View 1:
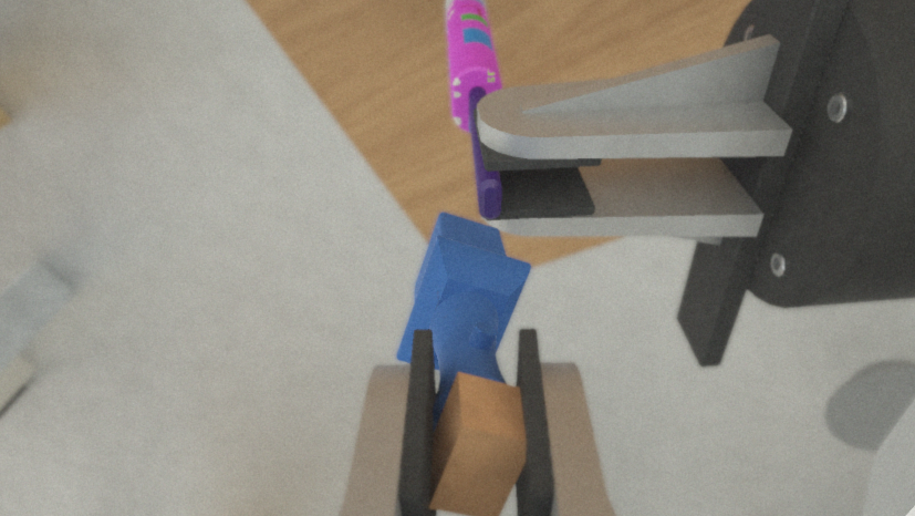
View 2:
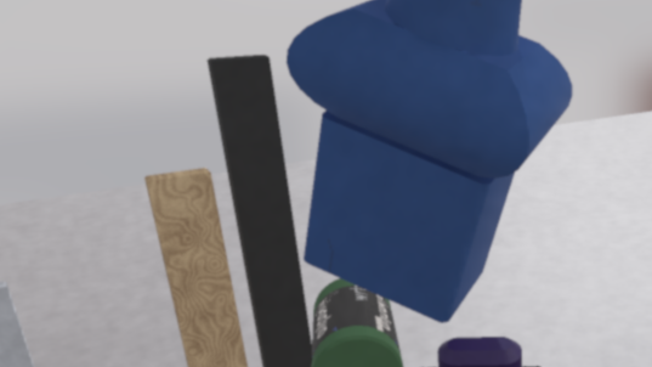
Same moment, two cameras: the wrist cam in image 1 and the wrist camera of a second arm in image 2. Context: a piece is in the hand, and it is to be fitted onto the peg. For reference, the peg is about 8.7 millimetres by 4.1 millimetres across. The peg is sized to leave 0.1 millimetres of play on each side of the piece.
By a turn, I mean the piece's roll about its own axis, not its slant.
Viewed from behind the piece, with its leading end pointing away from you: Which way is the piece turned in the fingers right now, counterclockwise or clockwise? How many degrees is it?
Clockwise, 20°
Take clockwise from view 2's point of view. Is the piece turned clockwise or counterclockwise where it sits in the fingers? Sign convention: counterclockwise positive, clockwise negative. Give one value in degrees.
-20
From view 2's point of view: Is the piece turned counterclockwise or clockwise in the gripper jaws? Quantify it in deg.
Clockwise, 20°
